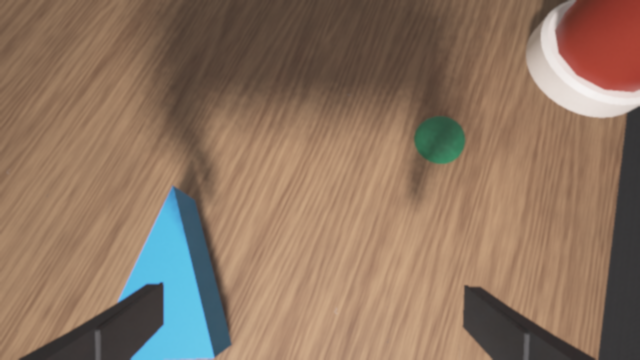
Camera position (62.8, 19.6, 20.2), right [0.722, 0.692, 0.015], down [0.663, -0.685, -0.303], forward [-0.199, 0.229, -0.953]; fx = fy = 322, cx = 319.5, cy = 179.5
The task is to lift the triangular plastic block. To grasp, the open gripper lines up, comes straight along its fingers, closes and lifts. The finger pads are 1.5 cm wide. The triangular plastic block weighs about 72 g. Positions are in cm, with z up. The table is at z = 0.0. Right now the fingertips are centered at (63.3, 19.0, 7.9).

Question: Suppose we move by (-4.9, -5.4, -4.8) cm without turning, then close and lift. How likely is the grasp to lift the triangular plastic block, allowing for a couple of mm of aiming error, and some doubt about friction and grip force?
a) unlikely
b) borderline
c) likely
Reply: c
